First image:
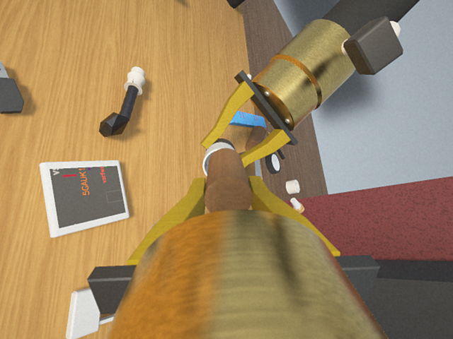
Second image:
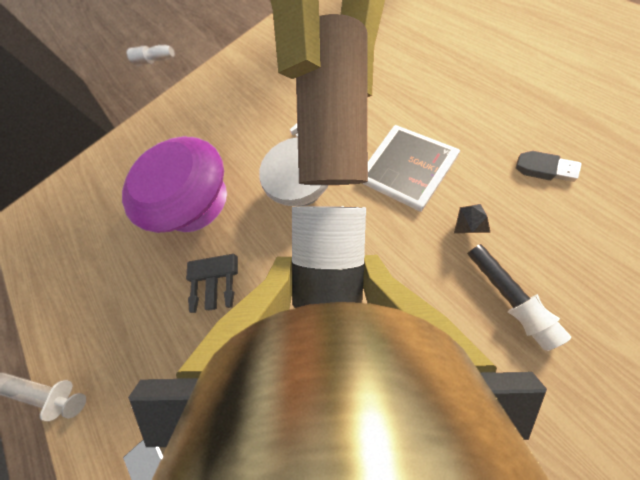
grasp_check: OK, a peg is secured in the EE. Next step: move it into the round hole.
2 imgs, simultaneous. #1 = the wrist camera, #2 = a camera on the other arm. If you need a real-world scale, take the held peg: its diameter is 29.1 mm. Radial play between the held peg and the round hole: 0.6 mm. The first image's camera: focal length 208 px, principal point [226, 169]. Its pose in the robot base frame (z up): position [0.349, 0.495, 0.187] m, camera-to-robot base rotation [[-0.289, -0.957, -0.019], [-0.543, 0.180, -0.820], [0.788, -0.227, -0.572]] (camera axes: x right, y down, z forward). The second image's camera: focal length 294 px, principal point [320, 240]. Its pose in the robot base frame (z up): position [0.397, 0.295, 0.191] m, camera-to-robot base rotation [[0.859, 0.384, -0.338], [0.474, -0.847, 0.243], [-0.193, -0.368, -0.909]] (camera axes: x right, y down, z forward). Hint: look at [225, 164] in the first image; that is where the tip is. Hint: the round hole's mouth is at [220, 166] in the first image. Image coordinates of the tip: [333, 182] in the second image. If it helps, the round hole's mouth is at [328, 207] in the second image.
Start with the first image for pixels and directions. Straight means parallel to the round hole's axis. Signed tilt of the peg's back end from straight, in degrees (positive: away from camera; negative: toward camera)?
+3°

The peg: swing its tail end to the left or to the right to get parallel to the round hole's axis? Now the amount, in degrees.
0 degrees

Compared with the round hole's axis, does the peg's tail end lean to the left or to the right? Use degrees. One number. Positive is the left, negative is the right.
0

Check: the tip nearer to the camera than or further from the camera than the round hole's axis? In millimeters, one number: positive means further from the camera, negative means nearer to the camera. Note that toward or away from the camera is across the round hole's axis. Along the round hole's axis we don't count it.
-5

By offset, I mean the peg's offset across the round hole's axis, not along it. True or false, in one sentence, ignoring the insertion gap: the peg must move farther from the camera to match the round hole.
True, it must move farther from the camera.

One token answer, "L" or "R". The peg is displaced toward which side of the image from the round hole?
R

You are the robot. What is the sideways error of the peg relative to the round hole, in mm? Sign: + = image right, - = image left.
+4 mm
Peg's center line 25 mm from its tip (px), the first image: [226, 176]
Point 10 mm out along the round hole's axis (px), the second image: [329, 184]
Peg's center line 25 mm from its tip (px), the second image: [332, 121]
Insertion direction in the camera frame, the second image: [-0.01, 0.99, 0.13]
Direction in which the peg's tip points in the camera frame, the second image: [0.02, 0.99, 0.11]
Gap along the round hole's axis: 10 mm
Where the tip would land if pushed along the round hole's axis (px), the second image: [332, 207]
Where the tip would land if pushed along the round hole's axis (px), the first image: [225, 160]

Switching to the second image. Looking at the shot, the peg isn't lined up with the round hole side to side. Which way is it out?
Right

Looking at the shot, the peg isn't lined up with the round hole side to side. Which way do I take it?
Left
